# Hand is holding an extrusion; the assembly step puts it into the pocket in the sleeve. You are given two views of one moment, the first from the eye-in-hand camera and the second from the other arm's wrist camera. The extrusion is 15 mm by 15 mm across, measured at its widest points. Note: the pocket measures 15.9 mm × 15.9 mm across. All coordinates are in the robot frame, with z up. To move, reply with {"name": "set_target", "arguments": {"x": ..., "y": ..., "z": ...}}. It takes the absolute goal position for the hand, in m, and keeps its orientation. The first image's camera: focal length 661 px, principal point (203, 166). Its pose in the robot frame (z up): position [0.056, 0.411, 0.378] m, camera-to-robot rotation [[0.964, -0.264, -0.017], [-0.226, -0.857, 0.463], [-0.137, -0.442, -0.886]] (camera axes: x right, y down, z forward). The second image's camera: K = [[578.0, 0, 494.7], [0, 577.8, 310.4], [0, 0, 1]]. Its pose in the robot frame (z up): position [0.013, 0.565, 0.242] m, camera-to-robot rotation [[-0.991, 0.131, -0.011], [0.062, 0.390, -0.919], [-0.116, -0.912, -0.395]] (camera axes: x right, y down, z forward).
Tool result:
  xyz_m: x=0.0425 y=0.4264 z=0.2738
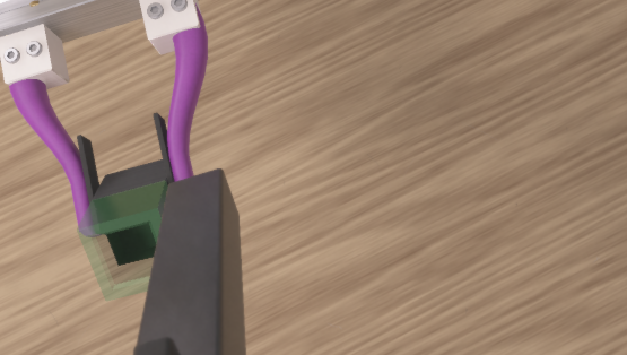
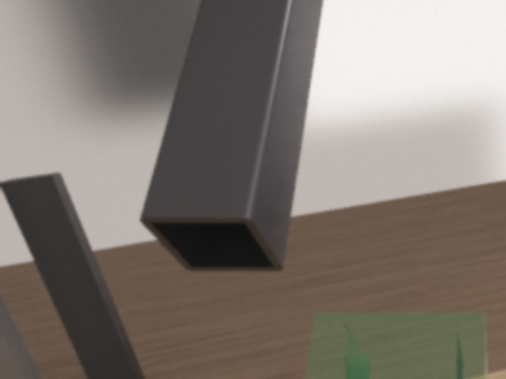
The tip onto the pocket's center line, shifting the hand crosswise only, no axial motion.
{"name": "set_target", "arguments": {"x": 0.0166, "y": 0.4182, "z": 0.2604}}
